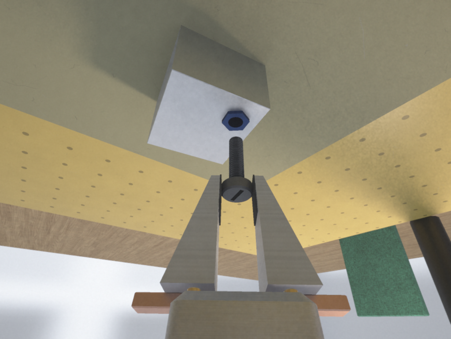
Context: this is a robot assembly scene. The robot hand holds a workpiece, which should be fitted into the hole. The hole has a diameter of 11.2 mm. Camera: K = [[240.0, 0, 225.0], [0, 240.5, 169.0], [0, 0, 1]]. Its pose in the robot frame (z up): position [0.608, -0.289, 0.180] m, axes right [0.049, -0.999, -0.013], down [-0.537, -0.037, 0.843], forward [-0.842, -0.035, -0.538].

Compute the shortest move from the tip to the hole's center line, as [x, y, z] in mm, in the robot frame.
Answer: [1.6, 0.2, 0.0]
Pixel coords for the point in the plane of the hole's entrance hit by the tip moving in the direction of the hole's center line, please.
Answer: (235, 124)
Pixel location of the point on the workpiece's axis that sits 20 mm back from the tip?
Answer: (236, 162)
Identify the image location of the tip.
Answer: (235, 140)
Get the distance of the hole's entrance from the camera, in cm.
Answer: 18.2 cm
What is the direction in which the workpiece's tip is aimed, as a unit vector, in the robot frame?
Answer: [-0.09, 0.00, -1.00]
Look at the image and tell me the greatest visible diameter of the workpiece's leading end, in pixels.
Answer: 13 px
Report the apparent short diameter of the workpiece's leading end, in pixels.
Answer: 9 px
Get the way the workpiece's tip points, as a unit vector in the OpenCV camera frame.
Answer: [0.01, -0.79, 0.61]
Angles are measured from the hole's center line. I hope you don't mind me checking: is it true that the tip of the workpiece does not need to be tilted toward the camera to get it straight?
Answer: No
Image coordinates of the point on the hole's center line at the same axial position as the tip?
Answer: (235, 139)
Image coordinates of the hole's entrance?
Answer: (235, 122)
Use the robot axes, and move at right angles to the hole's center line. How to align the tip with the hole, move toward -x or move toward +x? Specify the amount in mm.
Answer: +x, 2 mm
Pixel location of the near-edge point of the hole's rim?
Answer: (235, 117)
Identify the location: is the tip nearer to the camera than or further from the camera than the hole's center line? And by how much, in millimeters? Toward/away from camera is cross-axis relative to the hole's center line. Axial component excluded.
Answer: further, 2 mm
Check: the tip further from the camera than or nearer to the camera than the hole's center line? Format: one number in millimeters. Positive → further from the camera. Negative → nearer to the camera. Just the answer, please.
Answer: +2
